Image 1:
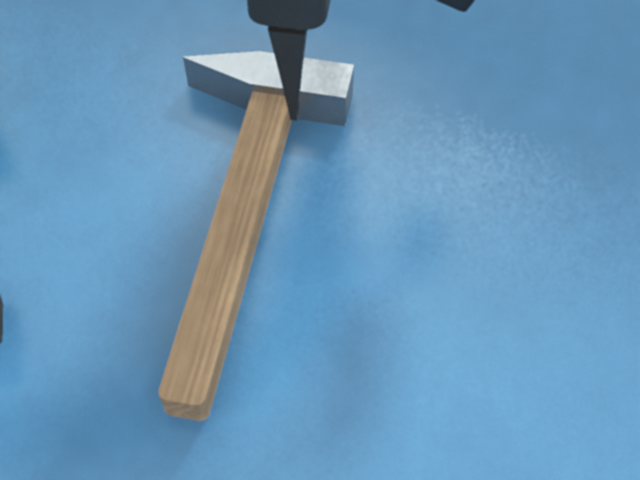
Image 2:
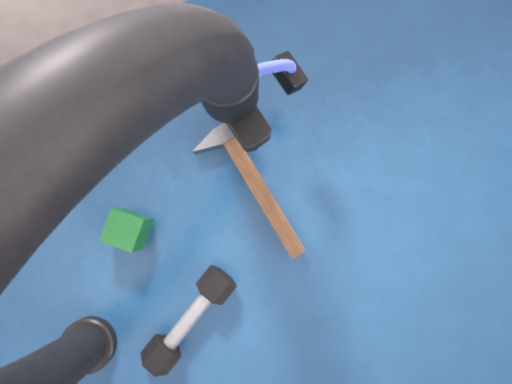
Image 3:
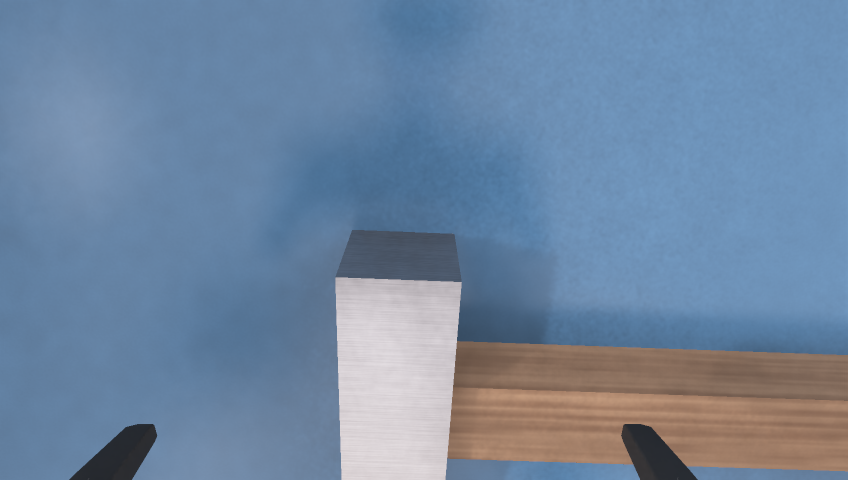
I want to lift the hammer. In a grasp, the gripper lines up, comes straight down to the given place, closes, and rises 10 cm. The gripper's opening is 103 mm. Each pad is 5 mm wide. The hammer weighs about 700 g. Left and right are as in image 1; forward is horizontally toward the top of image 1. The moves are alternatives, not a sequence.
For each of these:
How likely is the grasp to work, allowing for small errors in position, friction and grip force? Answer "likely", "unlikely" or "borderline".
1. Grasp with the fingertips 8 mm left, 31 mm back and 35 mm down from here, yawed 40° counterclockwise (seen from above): unlikely
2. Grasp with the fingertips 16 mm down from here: unlikely
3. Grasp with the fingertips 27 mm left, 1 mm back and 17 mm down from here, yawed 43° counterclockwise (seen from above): unlikely
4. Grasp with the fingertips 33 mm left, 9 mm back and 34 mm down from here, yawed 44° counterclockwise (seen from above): borderline
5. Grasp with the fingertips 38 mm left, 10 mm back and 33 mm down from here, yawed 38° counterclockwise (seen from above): unlikely
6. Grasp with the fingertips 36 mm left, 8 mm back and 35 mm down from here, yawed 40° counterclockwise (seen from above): unlikely
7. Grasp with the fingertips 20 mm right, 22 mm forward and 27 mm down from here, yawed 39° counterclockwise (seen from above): unlikely
